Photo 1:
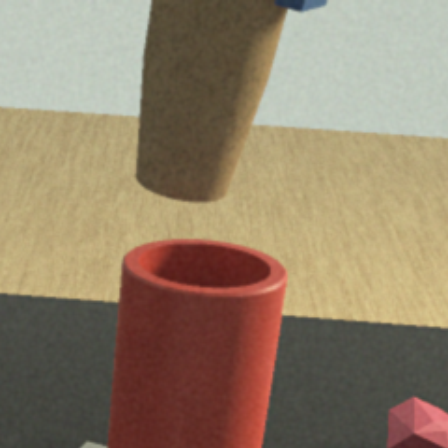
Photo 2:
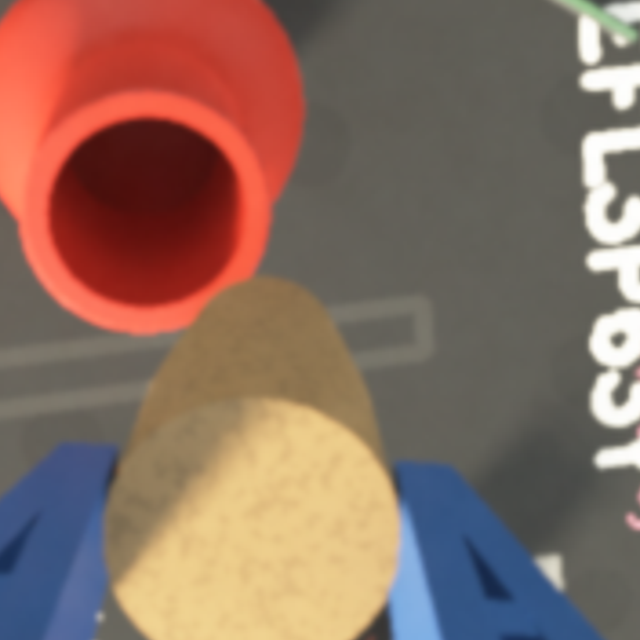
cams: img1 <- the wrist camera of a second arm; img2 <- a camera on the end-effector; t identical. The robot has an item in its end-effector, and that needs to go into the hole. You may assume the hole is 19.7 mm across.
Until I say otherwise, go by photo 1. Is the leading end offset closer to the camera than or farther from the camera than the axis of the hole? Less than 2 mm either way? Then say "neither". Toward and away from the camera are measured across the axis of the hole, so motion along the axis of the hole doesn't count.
Farther
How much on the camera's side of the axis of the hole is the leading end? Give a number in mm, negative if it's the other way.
-15.0
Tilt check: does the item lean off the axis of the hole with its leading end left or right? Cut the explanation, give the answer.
Left
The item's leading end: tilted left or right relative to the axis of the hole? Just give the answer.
Left
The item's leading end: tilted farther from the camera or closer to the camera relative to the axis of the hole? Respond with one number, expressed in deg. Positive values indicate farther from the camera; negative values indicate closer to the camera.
4
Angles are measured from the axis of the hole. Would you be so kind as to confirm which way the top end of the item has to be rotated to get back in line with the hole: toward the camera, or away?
Away
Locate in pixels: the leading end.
(181, 184)
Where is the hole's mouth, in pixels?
(204, 264)
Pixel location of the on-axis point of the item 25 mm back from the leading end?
(216, 15)
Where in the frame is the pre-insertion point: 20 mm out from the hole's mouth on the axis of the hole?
(220, 126)
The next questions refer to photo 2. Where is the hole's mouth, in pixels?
(147, 213)
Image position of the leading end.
(262, 349)
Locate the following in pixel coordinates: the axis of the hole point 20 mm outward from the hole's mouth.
(150, 277)
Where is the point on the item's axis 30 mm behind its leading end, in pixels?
(254, 498)
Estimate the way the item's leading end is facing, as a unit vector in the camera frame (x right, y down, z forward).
[-0.01, -0.18, 0.98]
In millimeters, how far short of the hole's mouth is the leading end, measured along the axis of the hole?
7.5 mm
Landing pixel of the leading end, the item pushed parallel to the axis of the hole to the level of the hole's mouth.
(254, 321)
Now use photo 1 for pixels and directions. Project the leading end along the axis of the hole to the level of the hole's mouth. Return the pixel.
(176, 231)
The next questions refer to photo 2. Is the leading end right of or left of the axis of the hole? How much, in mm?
Right, 8.6 mm
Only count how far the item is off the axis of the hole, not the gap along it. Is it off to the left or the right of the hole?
right
